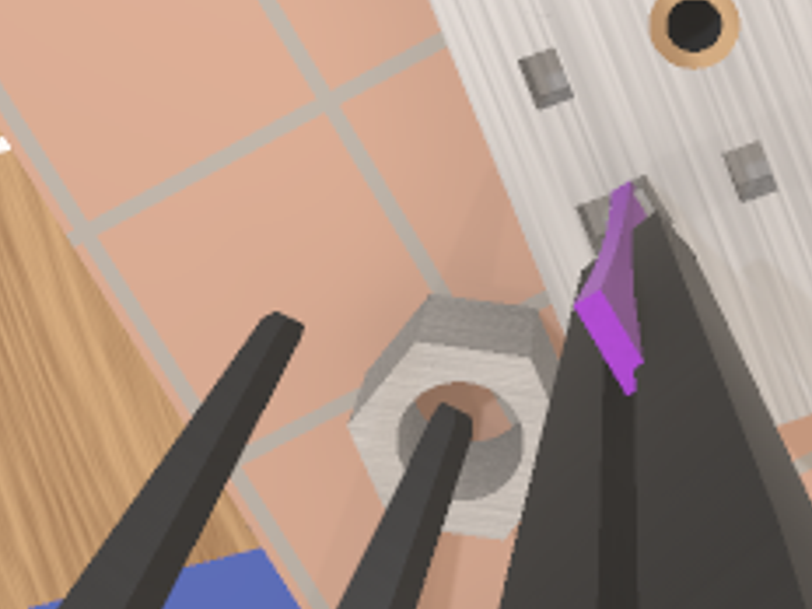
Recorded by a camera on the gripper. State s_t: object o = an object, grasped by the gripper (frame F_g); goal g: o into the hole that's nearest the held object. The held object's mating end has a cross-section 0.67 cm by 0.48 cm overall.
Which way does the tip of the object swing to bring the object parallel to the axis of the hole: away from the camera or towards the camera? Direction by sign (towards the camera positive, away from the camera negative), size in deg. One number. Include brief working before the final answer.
If it were straight, the object would be seen about 23° from end-on
It's seen about 13° from end-on
Its rear end leans 23 - 13 = 10° towards the camera, so its tip points away from the camera
So: 10
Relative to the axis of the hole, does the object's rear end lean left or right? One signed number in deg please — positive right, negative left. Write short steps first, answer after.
Tip at (642, 206)
50 mm back along its center line: (615, 333)
If it were straight, that would be at (652, 436)
The difference has a component of 36.4 px left
At about 11.46 px/mm, that's 36.4 / 11.46 = 3.2 mm
Its rear end leans asin(3.2 / 50) = 4° that way, so its tip points right
So: -4
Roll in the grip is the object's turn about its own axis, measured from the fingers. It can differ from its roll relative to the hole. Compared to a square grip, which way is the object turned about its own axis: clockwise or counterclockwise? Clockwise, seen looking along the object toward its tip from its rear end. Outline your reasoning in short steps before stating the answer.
Across its tip, its midline runs from (626, 216) to (658, 196)
Square in the fingers, that would run from (627, 218) to (657, 194)
So it's rolled about 8° clockwise
So: Clockwise
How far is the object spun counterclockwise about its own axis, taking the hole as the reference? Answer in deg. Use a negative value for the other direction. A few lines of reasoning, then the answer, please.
Across its tip, its midline runs from (626, 216) to (658, 196)
Matched to the hole, that would run from (624, 213) to (660, 200)
So it's rolled about 11° counterclockwise
So: 11
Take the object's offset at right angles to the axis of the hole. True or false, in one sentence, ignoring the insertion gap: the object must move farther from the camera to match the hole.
True, it must move farther from the camera.
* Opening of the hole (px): (603, 224)
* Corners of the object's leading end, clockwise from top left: (612, 193), (644, 173), (673, 220), (640, 240)
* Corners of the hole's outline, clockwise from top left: (575, 206), (612, 193), (632, 242), (595, 255)
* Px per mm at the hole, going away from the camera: 7.6
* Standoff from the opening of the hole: 0.8 mm
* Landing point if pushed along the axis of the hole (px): (642, 204)
